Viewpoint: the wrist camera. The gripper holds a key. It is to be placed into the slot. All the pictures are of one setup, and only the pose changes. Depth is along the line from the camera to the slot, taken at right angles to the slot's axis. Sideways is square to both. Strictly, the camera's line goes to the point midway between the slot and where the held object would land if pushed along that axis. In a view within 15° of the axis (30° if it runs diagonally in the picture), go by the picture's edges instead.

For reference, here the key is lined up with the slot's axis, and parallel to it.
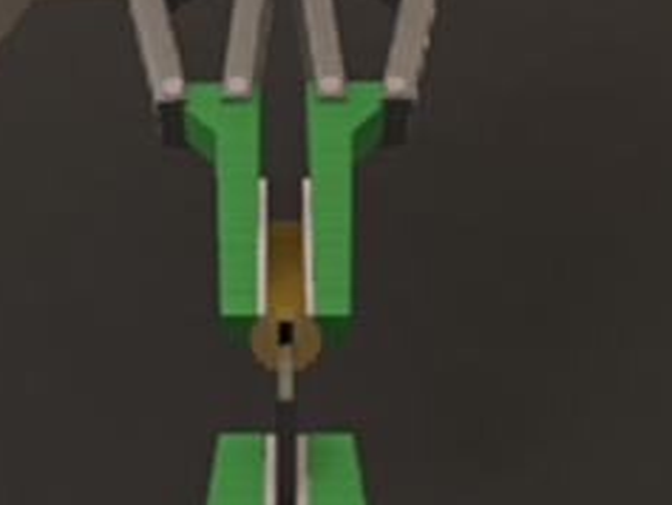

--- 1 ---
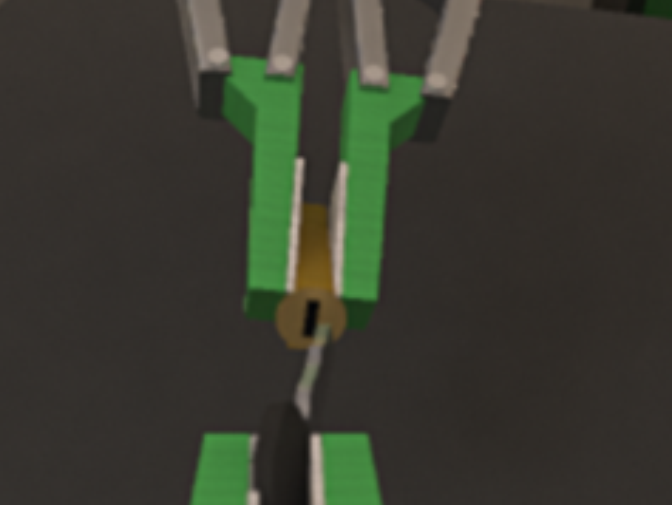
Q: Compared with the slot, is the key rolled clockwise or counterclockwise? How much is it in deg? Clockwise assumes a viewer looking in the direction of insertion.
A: 22 degrees counterclockwise
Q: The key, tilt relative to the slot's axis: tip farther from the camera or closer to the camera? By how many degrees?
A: 7 degrees closer
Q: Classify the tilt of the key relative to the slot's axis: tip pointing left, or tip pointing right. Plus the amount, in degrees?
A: 9 degrees right
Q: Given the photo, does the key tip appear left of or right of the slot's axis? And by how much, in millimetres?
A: 3 mm right
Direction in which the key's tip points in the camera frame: [0.18, -0.47, 0.86]
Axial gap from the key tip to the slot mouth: 8 mm

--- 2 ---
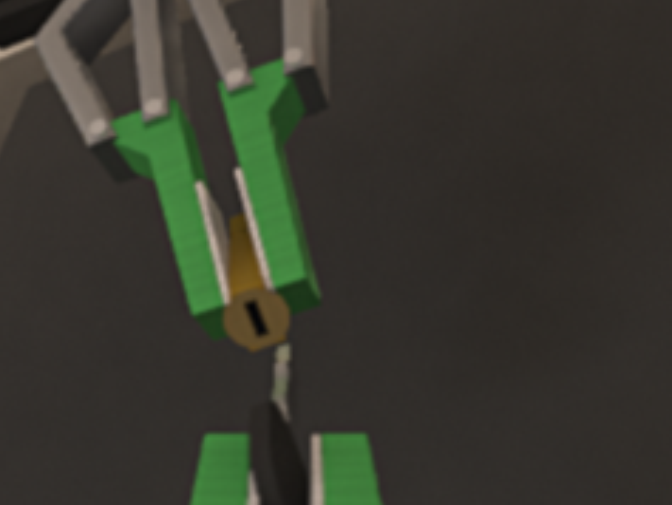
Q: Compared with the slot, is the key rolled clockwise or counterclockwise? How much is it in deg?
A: 1 degree clockwise
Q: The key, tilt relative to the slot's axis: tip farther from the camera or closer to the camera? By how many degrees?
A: 1 degree closer
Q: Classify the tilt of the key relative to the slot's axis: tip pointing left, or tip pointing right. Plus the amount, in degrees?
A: 2 degrees right
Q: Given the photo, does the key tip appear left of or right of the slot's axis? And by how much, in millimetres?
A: 6 mm right
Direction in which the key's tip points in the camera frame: [0.03, -0.36, 0.93]
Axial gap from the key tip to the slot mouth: 18 mm

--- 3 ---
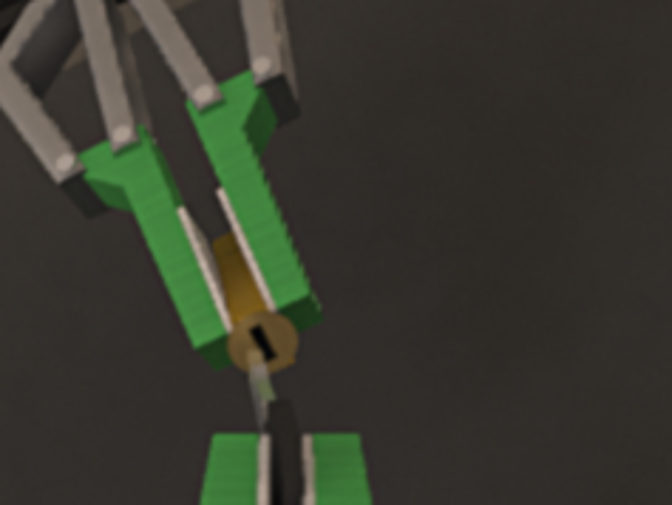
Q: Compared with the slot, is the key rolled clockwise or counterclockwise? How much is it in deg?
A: 26 degrees clockwise
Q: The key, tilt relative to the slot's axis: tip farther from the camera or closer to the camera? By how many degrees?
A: 0 degrees
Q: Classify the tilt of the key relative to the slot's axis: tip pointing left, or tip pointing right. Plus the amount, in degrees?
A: 1 degree right
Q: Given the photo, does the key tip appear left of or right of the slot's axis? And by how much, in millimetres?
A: 2 mm left
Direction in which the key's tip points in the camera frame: [-0.10, -0.34, 0.94]
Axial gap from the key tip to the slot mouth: 6 mm

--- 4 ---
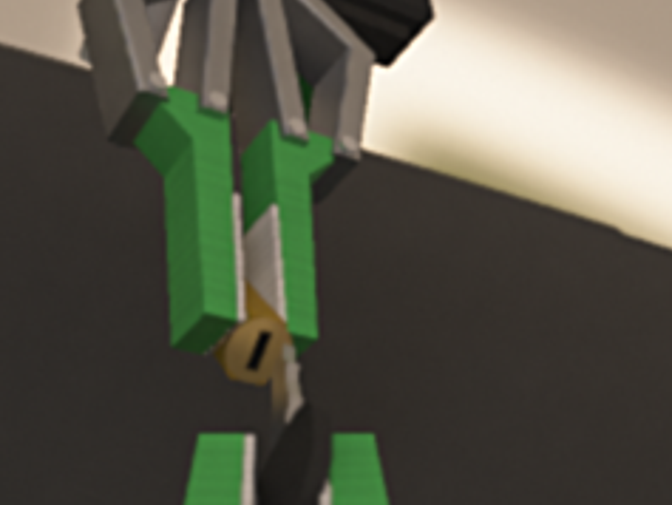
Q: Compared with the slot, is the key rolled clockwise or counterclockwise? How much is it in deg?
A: 1 degree clockwise
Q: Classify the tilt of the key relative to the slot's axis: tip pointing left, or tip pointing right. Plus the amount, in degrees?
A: 19 degrees right
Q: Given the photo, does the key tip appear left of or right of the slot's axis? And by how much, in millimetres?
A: 4 mm right
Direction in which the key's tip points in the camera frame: [0.03, -0.36, 0.93]
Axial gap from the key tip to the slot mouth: 5 mm
